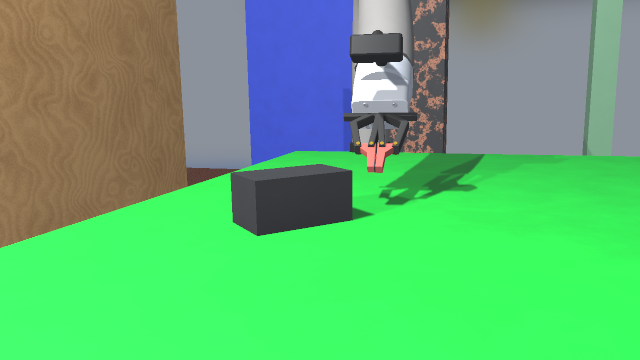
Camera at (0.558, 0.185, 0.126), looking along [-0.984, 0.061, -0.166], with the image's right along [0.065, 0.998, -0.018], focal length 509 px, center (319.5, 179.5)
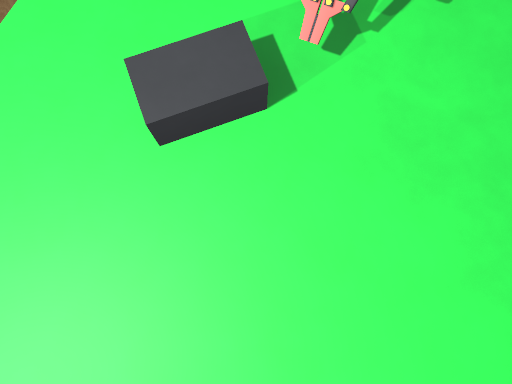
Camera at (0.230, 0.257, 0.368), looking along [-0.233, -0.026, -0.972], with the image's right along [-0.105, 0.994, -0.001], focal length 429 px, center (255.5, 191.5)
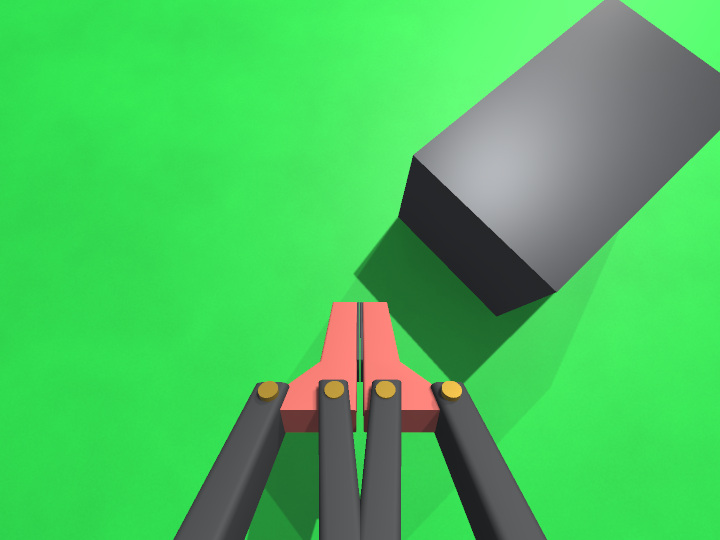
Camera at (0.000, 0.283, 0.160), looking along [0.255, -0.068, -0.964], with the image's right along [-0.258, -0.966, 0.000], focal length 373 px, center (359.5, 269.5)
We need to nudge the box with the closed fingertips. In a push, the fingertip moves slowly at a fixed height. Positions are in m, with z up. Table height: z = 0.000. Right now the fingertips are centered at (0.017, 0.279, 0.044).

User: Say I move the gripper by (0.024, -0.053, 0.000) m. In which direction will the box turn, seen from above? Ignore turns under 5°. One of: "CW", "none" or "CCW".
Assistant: none
